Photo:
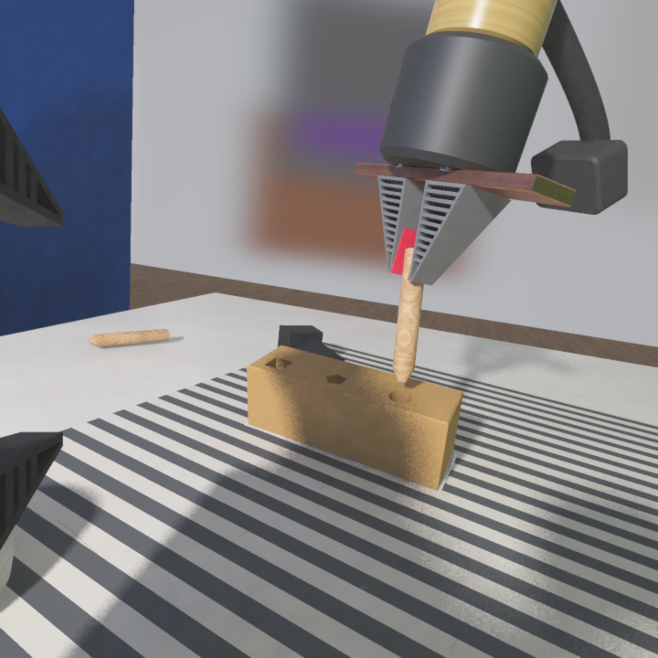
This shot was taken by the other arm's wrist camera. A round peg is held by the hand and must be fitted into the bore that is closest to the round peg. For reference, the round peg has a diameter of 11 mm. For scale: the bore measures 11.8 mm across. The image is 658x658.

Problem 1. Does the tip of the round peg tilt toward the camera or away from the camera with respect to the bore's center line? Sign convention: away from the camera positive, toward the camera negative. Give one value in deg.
-22

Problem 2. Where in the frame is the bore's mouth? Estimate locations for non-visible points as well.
[400, 397]

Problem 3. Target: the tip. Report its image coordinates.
[401, 381]

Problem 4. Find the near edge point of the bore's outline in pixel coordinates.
[399, 402]

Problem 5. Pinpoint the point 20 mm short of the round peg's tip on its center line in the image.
[406, 341]

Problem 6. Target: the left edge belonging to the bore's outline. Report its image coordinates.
[388, 395]

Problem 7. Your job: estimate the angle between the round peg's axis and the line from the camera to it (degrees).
84 deg

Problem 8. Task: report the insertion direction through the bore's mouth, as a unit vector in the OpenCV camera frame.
[-0.04, 0.93, 0.36]

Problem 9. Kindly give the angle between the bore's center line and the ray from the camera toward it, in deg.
61 deg

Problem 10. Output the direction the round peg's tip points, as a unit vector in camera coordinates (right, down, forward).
[-0.11, 0.99, 0.00]

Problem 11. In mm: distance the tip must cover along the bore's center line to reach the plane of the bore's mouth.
8.6 mm

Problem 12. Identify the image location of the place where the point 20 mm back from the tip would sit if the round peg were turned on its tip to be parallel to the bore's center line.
[406, 344]

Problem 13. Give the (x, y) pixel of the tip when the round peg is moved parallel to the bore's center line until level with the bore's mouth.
[400, 396]
